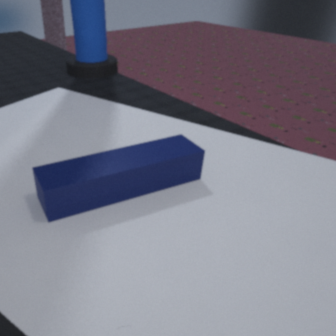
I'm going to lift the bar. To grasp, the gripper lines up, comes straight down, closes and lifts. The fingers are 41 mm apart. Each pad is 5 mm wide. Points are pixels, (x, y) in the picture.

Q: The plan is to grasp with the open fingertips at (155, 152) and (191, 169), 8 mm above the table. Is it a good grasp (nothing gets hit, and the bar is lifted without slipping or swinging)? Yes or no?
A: No
